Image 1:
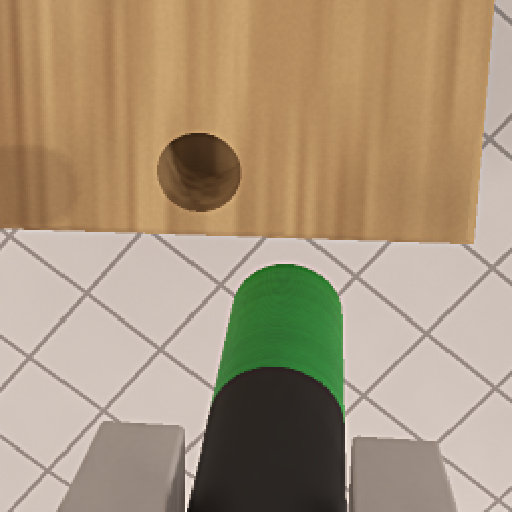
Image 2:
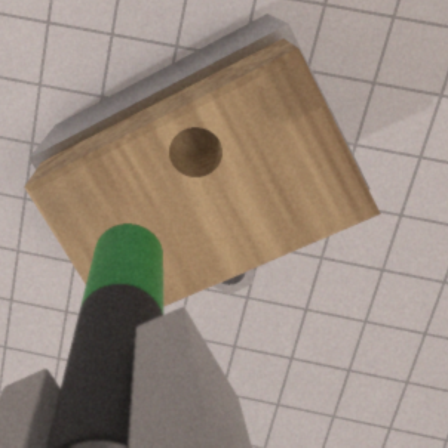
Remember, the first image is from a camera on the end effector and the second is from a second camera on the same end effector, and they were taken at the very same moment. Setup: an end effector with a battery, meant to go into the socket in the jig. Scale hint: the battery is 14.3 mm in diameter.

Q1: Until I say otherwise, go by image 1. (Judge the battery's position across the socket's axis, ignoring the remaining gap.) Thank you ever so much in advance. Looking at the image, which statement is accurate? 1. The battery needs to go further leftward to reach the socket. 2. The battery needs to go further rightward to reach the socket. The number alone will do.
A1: 1
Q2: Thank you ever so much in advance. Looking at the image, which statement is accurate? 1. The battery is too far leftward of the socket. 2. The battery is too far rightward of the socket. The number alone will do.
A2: 2
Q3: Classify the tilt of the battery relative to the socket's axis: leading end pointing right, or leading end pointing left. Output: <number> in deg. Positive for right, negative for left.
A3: 2
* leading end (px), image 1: [286, 312]
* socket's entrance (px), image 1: [199, 172]
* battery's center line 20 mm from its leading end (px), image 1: [276, 417]
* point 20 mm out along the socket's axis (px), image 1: [183, 222]
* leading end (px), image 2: [128, 254]
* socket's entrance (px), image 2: [195, 152]
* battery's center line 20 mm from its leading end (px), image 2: [121, 316]
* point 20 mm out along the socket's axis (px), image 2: [198, 180]
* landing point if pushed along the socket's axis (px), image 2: [142, 174]
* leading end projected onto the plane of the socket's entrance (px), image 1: [290, 180]
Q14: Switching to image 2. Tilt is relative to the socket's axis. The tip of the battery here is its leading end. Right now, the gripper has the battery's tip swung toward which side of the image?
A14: Left
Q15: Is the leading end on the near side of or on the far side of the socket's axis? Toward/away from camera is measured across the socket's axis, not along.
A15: far side
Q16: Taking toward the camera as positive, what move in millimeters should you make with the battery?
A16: 7.6 mm
